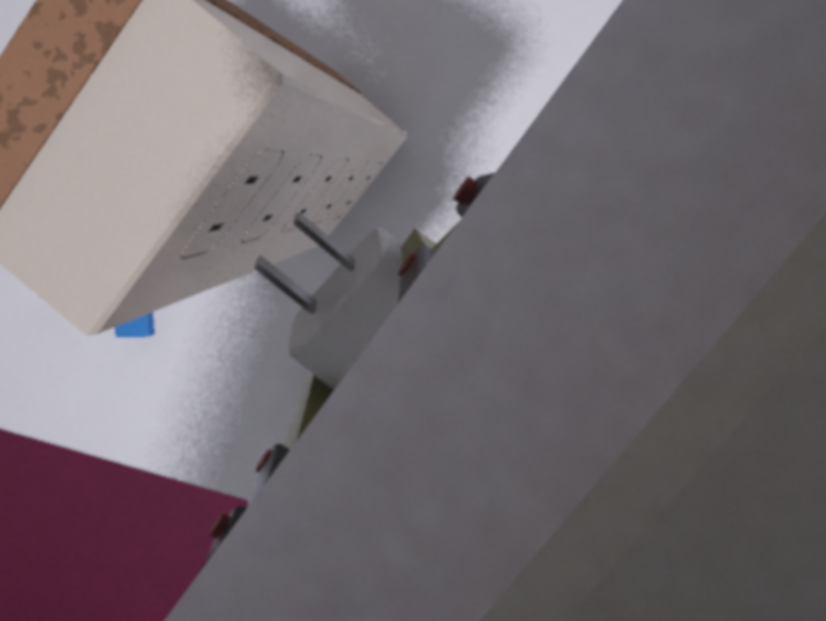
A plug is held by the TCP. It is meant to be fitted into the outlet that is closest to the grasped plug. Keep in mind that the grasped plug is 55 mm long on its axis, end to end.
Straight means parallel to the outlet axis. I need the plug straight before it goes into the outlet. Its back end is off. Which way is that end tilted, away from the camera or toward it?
Away from the camera.
